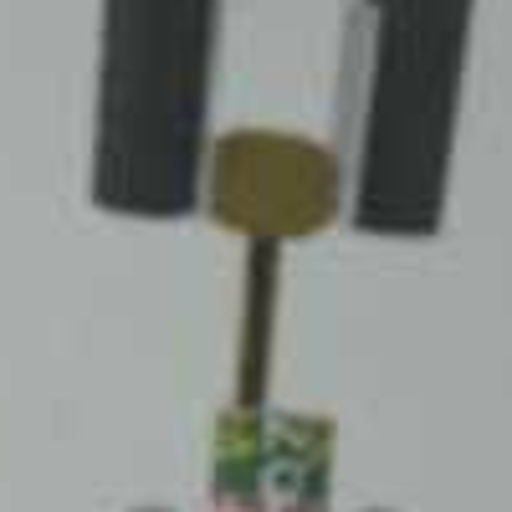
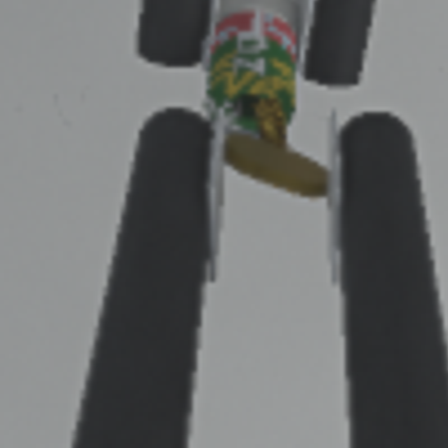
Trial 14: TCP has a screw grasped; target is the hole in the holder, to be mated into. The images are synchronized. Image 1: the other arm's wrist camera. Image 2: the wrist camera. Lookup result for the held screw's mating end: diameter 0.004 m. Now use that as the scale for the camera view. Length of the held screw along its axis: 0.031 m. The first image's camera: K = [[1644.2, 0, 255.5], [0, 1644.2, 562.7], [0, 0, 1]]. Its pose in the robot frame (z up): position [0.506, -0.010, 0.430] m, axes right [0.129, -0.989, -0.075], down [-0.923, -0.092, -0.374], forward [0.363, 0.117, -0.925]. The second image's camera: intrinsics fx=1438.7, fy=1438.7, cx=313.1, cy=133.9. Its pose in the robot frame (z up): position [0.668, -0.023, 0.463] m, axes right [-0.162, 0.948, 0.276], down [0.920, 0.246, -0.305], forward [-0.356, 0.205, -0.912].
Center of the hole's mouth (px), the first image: [275, 412]
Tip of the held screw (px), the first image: [250, 403]
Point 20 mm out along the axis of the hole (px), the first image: [289, 232]
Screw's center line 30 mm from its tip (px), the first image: [272, 140]
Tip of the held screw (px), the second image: [269, 109]
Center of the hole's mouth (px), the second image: [249, 107]
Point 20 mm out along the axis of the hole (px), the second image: [243, 199]
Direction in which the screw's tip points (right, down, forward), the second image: [-0.06, -0.31, 0.95]
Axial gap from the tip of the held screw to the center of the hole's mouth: 0.8 mm
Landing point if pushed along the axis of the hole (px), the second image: [269, 106]
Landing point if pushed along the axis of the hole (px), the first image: [250, 411]

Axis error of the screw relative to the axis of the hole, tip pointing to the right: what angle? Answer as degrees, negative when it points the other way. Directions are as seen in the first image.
-1

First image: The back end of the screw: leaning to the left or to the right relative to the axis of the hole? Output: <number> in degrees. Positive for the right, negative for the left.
1

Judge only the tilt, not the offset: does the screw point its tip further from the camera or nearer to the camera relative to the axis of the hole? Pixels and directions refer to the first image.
Further

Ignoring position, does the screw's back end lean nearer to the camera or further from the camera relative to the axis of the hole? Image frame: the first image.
Nearer
